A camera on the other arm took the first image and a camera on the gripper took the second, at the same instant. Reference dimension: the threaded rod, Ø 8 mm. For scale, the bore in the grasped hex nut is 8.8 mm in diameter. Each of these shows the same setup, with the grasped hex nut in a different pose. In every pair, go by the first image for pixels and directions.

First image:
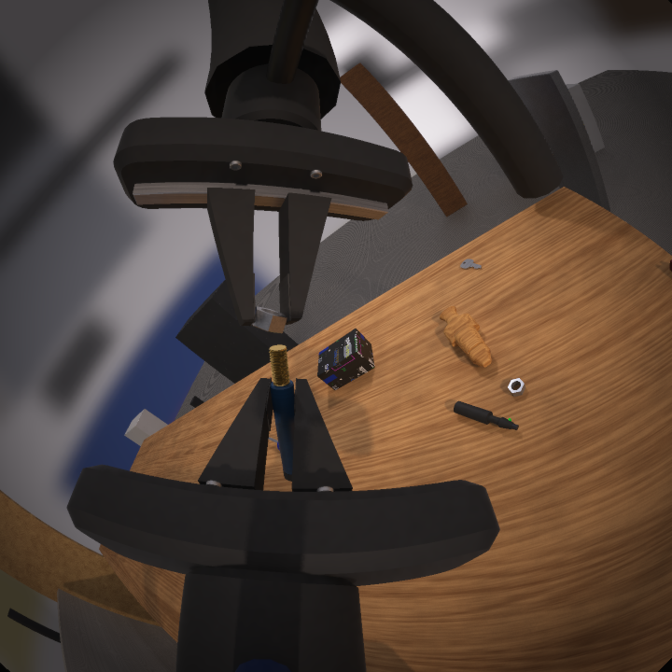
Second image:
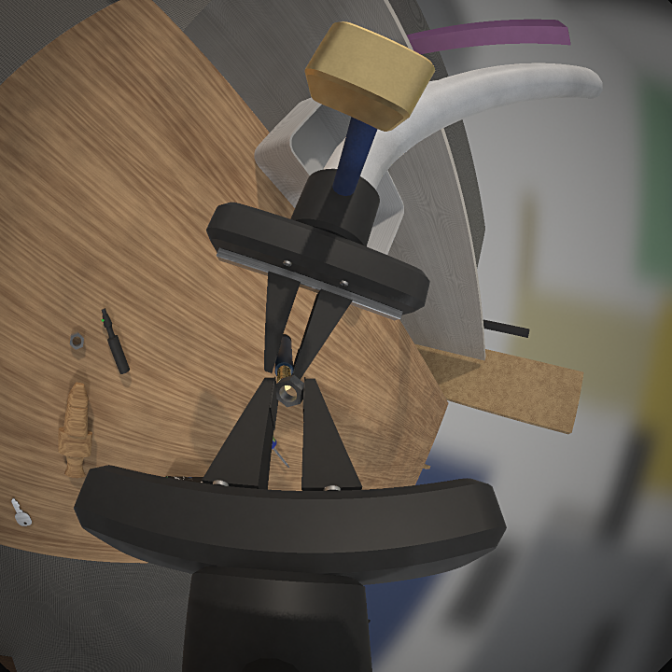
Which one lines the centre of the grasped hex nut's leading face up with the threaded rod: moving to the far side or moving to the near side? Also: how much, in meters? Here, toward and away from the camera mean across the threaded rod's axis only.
far side, 0.0037 m
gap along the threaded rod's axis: 0.0103 m

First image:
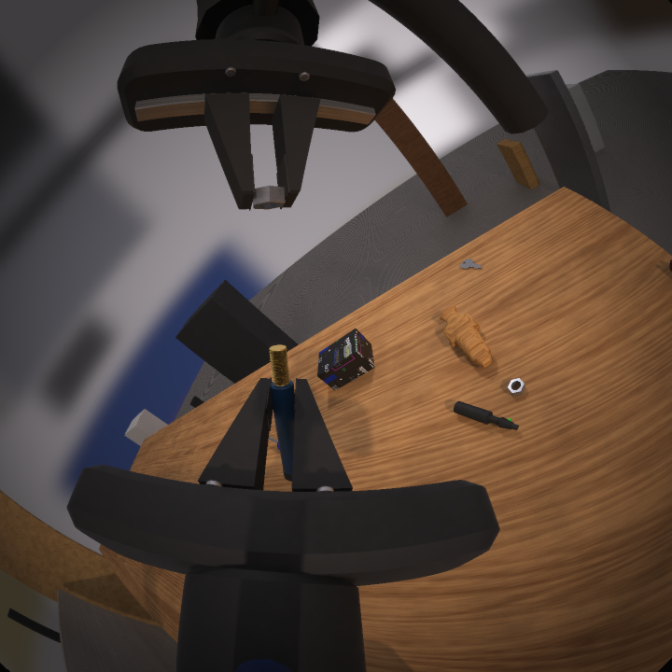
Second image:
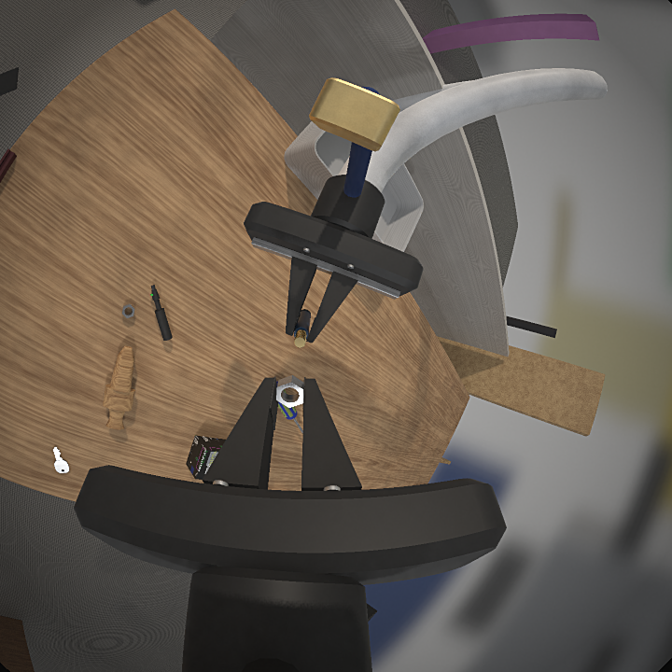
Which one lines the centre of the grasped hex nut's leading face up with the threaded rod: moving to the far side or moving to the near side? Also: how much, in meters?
near side, 0.0016 m
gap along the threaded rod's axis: 0.0606 m

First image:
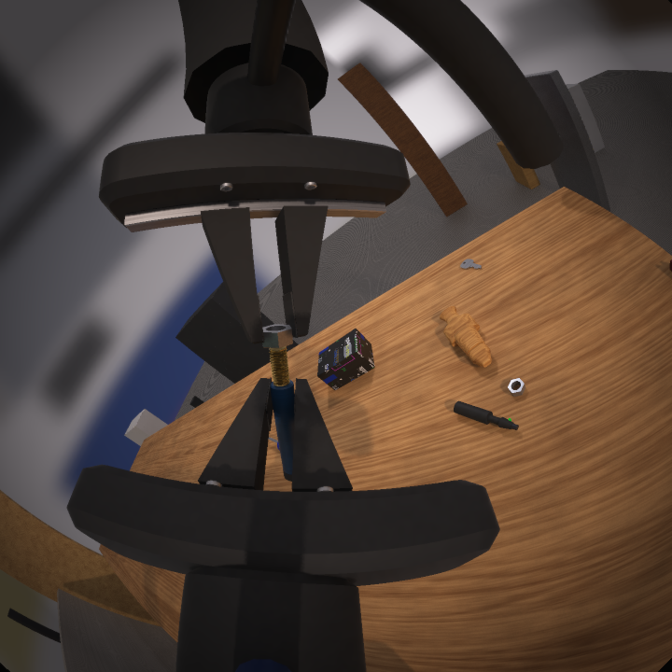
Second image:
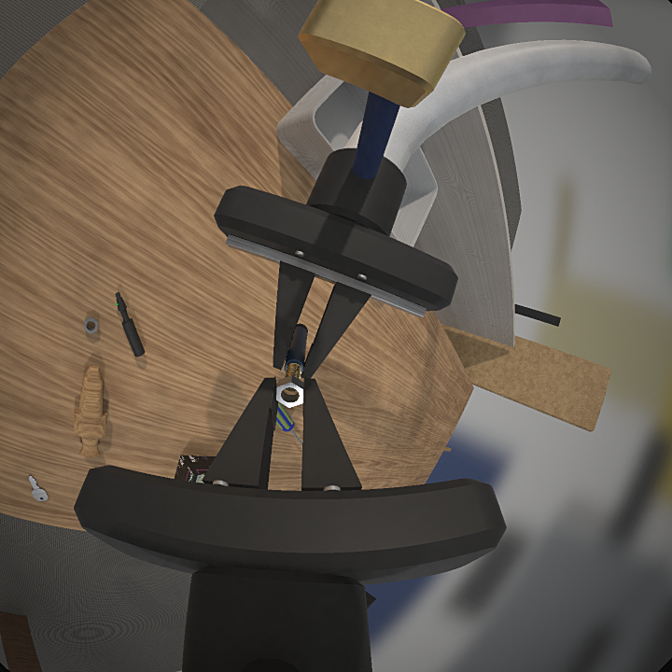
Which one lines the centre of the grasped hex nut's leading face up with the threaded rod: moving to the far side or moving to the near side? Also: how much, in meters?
0.0000 m
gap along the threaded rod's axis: 0.0019 m

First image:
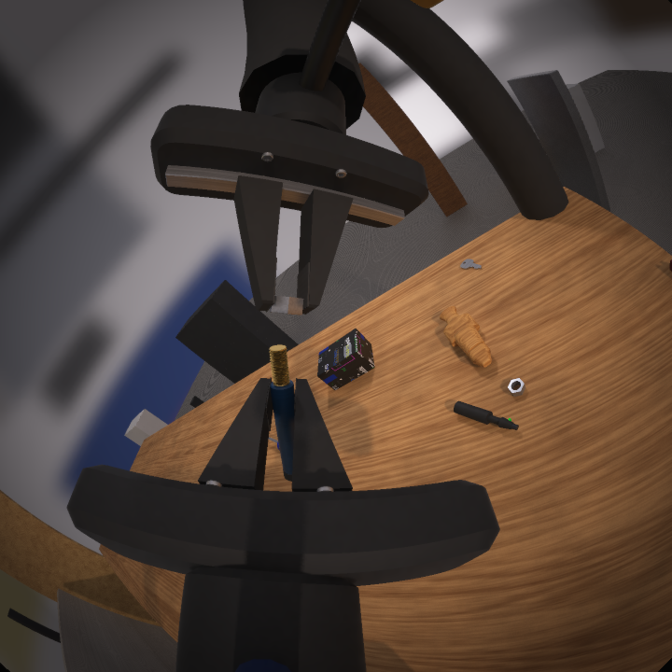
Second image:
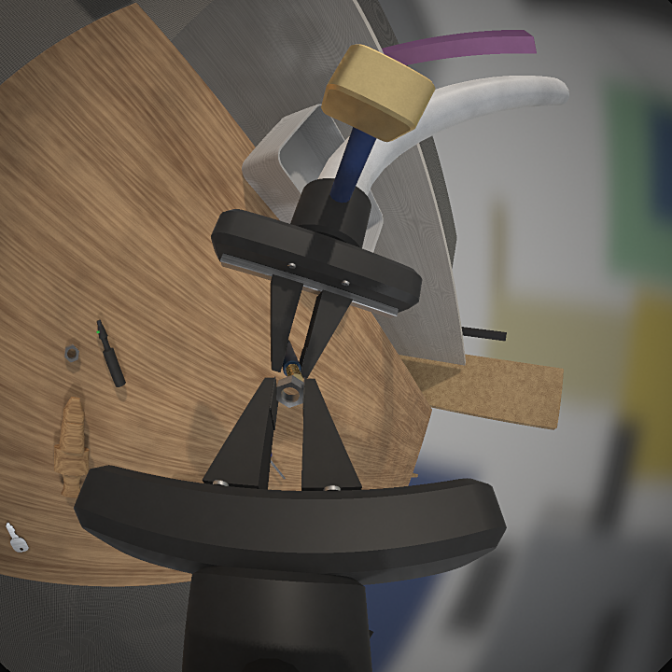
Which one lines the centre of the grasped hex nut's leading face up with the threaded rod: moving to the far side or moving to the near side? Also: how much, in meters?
far side, 0.0016 m
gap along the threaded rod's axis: 0.0150 m

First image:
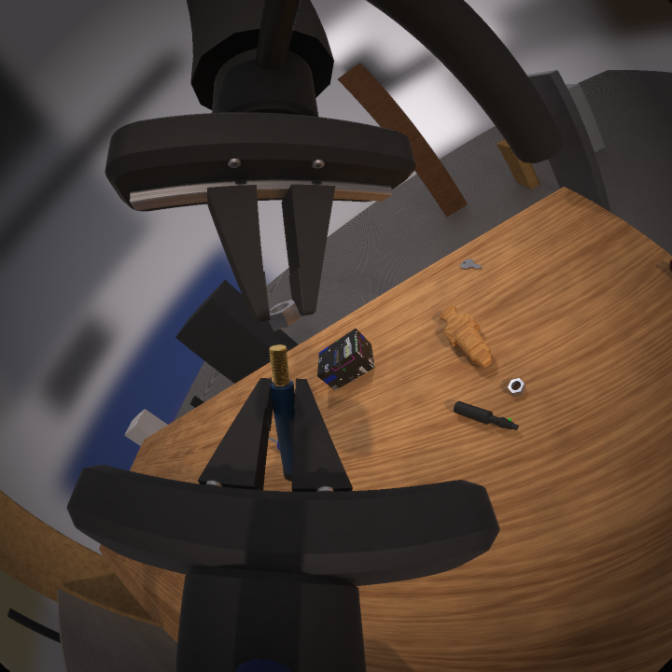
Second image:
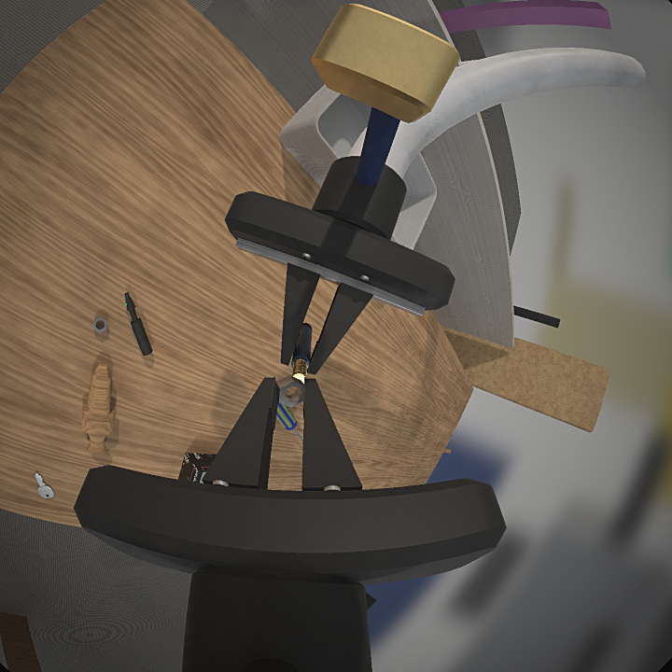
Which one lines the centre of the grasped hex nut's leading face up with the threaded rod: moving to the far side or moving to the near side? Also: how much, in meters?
far side, 0.0011 m
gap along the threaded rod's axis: 0.0114 m
